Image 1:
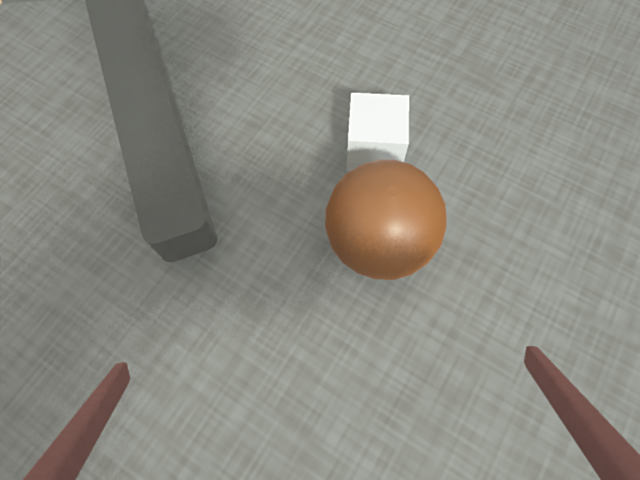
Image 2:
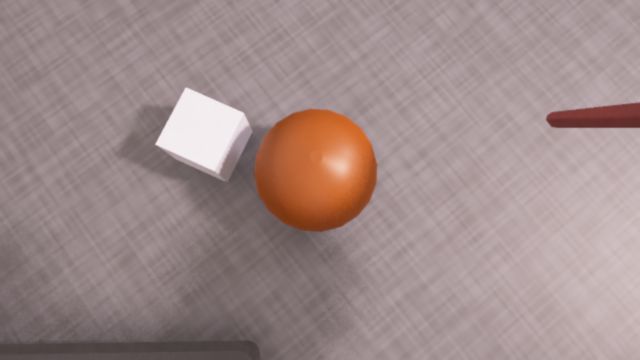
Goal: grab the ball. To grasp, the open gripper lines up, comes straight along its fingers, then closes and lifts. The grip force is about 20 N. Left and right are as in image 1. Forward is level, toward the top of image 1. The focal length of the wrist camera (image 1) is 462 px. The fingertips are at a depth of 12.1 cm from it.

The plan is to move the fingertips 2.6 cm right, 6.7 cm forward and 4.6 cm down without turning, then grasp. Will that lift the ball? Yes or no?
Yes

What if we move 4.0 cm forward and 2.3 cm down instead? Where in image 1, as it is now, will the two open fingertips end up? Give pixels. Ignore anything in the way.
(174, 257) and (478, 245)

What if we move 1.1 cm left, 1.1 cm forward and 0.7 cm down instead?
(106, 335) and (471, 320)
